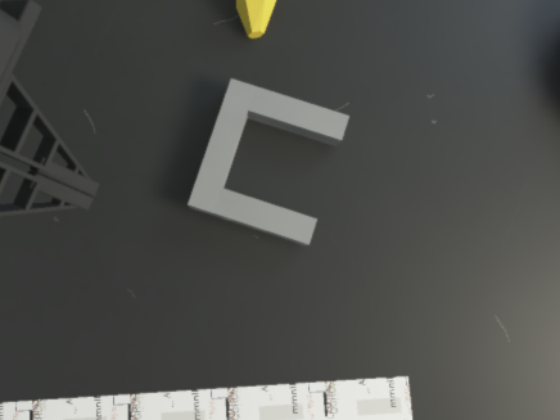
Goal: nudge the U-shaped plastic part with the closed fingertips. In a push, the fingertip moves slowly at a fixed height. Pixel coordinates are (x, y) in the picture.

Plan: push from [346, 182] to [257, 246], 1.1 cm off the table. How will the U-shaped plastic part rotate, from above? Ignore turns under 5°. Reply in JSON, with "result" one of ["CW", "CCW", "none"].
{"result": "CW"}
